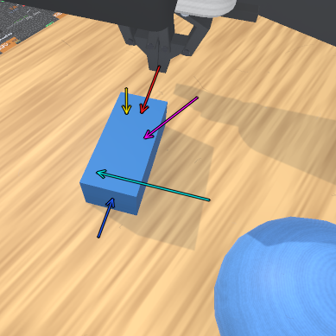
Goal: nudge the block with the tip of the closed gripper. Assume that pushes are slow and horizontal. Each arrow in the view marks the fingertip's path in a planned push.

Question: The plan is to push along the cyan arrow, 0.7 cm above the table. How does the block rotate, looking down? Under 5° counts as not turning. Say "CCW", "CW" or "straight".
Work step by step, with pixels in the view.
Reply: The push goes from (209, 200) to (97, 172).
In the view, it goes mostly left.
The center of mass is at (128, 150). Projected to the push's height, it's at (128, 155).
The push's line passes below the center of mass.
Pushing left, below the center of mass, turns it clockwise.
Answer: CW
